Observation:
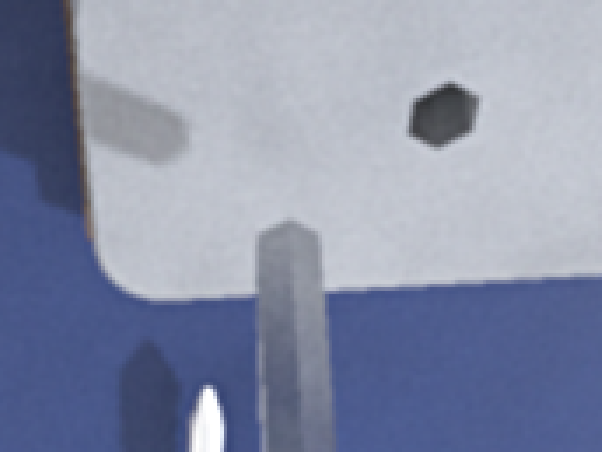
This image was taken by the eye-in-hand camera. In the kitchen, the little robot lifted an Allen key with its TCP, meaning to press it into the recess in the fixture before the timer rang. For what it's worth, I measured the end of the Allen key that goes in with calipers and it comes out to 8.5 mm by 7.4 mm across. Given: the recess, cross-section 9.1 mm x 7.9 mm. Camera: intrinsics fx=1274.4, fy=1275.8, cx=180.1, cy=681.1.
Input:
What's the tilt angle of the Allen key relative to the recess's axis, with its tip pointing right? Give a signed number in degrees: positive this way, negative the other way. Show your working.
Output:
Tip at (287, 244)
20 mm back along its center line: (294, 372)
If it were straight, that would be at (306, 370)
The difference has a component of 12.2 px left
At about 9.09 px/mm, that's 12.2 / 9.09 = 1.3 mm
Its back end leans asin(1.3 / 20) = 4° that way, so its tip points right
=> +4
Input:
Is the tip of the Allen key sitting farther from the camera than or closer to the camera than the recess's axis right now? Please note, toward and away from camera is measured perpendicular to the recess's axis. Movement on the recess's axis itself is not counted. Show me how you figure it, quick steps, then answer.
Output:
Tip at (287, 244), recess at (443, 116)
Gap along the axis ≈ 9.8 mm
Pushed straight in, it lands at (278, 188)
Its miss has a component of 24.0 px farther from the camera
Scale that way ≈ 6.91 px/mm
Offset = 24.0 / 6.91 = 3.5 mm
=> Farther
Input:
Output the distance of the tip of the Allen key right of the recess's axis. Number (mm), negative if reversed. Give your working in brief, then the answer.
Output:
Tip at (287, 244), recess at (443, 116)
Gap along the axis ≈ 9.8 mm
Pushed straight in, it lands at (278, 188)
Its miss has a component of 176.6 px left
Scale that way ≈ 8.59 px/mm
Offset = 176.6 / 8.59 = 20.6 mm
=> -20.6
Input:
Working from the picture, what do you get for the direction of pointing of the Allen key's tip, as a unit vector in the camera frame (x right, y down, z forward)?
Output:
[0.00, -0.88, 0.48]
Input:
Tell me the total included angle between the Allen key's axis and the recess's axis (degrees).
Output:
4°
